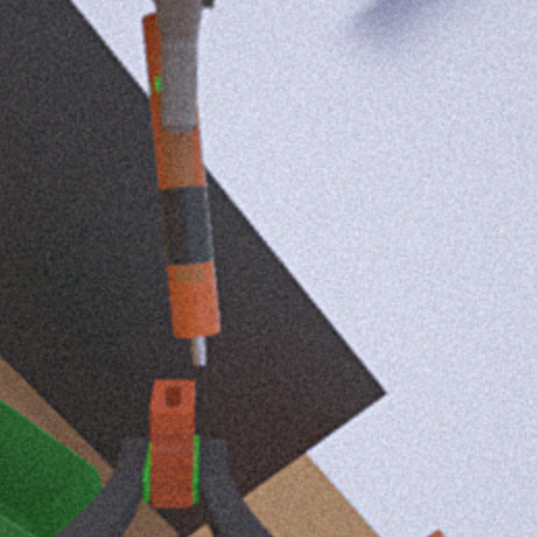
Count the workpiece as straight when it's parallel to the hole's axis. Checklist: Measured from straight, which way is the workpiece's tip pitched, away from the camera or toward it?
The tip is pitched 10° toward the camera.

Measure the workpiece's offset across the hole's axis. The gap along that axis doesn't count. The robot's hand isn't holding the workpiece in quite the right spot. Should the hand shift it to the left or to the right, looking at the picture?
It should shift it to the left.

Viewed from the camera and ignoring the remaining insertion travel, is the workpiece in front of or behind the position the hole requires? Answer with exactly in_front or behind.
behind

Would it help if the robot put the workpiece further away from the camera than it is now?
No

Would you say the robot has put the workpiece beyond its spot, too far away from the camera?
Yes

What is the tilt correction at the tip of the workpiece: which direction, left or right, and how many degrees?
Left, 6°

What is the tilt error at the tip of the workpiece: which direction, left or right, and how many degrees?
Right, 6°

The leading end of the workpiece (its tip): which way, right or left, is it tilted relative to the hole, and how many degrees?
Right, 6°
